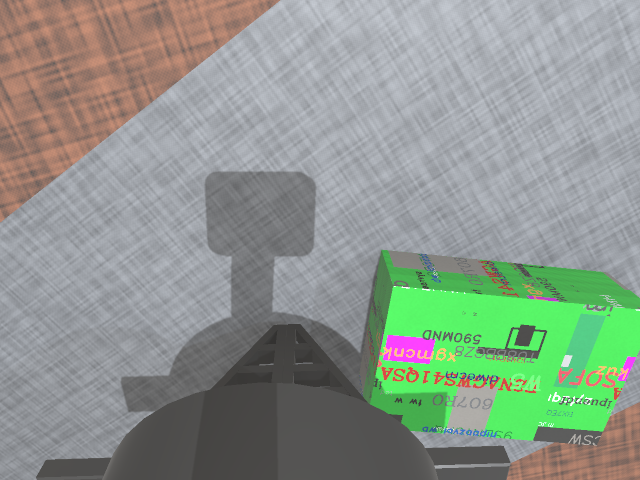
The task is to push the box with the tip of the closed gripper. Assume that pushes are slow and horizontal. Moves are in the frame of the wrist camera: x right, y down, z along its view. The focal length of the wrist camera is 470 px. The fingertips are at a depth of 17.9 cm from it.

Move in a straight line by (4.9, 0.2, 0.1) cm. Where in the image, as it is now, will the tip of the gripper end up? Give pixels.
(415, 333)

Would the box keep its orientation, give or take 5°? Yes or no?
Yes
